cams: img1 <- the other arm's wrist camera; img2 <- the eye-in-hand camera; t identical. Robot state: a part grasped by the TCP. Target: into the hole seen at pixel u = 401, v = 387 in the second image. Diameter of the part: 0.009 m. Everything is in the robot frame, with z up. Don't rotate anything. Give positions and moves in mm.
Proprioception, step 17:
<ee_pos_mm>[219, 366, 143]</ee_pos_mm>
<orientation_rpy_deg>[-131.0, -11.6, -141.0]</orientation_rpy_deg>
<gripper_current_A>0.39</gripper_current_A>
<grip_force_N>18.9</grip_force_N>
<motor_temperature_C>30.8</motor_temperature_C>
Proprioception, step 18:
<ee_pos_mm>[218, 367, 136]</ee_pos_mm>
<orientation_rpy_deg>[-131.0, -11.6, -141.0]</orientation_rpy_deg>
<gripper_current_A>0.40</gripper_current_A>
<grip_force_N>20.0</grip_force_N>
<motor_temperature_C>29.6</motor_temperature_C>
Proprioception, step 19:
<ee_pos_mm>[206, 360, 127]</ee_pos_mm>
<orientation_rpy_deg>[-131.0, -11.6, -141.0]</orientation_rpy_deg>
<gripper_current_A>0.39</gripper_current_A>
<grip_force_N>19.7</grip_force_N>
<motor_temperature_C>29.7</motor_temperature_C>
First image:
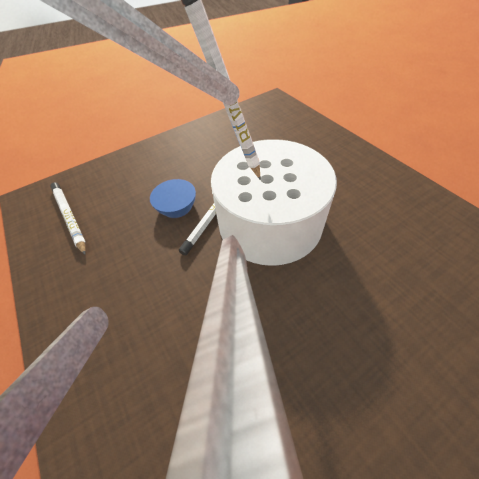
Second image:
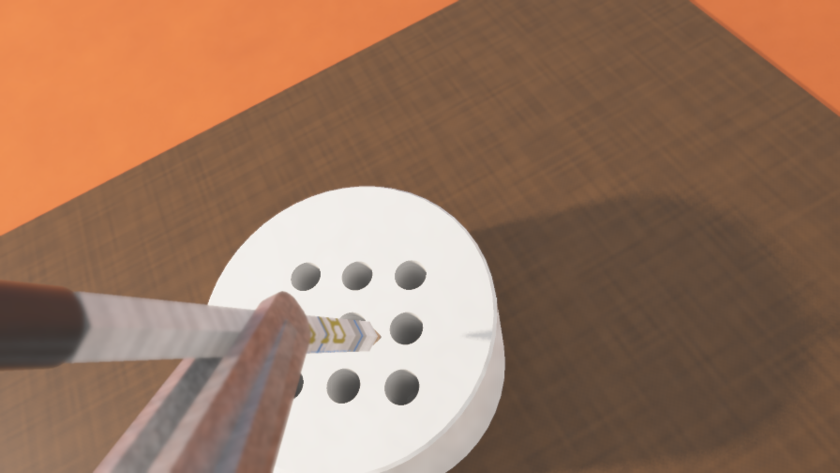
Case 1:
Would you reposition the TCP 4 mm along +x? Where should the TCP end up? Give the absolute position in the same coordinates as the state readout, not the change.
[210, 360, 127]
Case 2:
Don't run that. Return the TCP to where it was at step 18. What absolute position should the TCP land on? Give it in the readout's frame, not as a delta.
[218, 367, 136]
